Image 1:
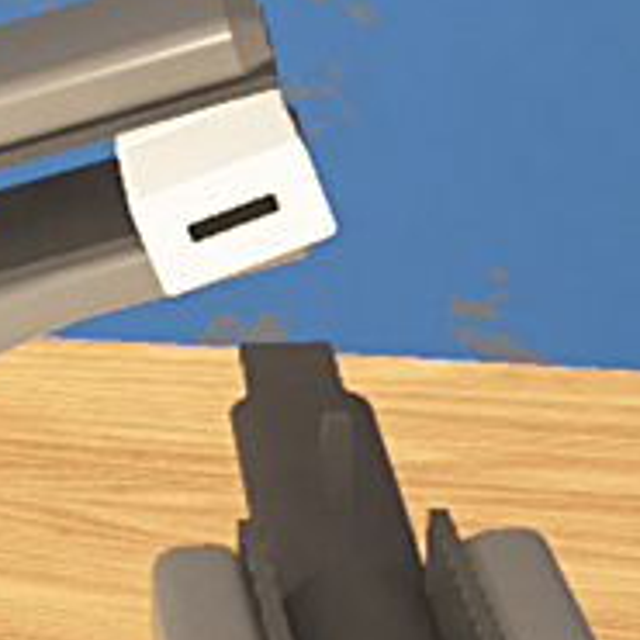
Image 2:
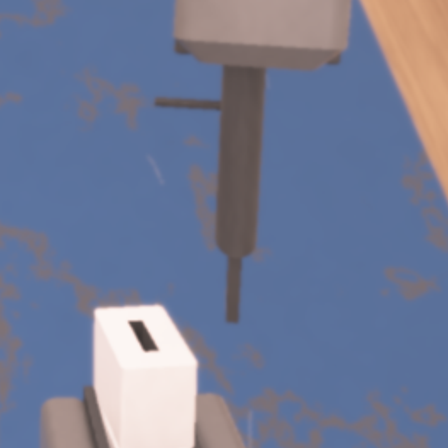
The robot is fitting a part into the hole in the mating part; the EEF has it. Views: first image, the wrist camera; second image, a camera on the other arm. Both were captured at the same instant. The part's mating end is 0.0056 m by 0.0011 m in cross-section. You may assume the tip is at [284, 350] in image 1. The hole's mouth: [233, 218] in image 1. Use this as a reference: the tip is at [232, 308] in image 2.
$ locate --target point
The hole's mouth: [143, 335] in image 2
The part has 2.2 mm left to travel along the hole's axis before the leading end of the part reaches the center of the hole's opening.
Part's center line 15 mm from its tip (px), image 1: [322, 494]
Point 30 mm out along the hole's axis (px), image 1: [330, 501]
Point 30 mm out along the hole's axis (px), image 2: [149, 12]
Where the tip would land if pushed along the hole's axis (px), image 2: [231, 330]
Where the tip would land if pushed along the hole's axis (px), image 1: [278, 332]
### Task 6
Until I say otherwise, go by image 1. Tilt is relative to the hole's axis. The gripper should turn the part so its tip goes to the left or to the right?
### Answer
So the tip goes to the left.
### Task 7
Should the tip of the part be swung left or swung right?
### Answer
It should be swung left.
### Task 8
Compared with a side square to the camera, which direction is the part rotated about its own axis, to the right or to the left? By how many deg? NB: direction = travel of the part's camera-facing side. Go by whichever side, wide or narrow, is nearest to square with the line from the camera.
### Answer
13° right
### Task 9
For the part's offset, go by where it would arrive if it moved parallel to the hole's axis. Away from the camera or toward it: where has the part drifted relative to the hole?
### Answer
Away from it
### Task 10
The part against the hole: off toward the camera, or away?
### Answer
away
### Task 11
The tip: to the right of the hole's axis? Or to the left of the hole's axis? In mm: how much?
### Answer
0 mm
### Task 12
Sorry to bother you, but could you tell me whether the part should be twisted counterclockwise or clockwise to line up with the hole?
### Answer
Counterclockwise
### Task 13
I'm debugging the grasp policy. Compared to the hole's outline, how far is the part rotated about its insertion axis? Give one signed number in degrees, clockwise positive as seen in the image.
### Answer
20°
